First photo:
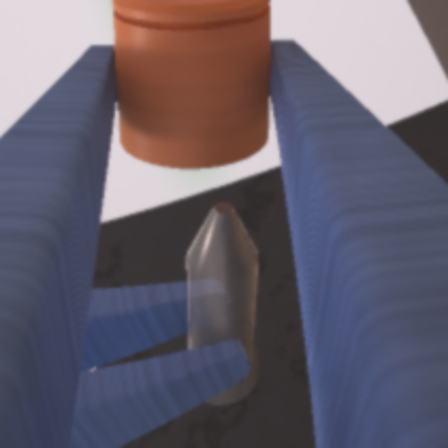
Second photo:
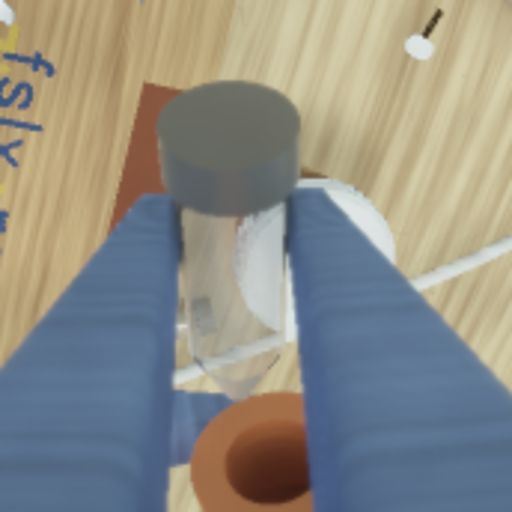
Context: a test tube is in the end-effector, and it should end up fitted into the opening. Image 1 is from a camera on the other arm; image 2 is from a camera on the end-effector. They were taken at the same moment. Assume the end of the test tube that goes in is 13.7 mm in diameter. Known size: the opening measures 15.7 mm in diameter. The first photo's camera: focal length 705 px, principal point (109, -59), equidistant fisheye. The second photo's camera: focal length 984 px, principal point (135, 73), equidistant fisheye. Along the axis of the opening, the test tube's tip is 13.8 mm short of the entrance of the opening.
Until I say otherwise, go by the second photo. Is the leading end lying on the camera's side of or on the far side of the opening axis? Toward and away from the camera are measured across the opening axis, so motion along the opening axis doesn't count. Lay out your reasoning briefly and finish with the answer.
The second photo: leading end at (238, 391), opening at (274, 461)
The first photo: leading end at (223, 207), opening at (194, 135)
Let g be the gap along the axis, d the offset away from the second photo's camera, and s the offset to the right in the second photo
s ≈ -2.7 mm
In the second photo it looks 11.5 mm out along the axis: 0.51 g + 0.86 d + 0.01 s = 11.5
In the first photo it looks 13.6 mm out along the axis: 0.91 g - 0.42 s = 13.6
Solving: g = 13.7 mm, d = 5.3 mm
So: far side

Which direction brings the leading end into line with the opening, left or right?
right

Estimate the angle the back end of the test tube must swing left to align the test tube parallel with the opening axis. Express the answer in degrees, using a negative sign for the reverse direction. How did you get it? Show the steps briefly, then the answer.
Leading end at (238, 391)
50 mm back along its center line: (228, 128)
If it were straight, that would be at (170, 143)
The difference has a component of 60.4 px right
At about 8.8 px/mm, that's 60.4 / 8.8 = 6.9 mm
Its back end leans asin(6.9 / 50) = 8° that way, so its leading end points left
So: 8

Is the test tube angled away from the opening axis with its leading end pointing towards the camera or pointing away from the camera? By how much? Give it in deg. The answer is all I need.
towards, 1°
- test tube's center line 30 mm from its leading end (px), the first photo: (221, 317)
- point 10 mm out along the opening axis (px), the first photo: (194, 183)
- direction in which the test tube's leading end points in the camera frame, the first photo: [-0.08, -0.95, -0.29]
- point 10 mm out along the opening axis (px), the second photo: (266, 428)
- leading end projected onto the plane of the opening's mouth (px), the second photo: (250, 438)
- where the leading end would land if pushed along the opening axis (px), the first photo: (223, 140)

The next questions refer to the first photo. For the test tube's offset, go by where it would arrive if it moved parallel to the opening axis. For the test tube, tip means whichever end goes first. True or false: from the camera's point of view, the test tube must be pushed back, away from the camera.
True
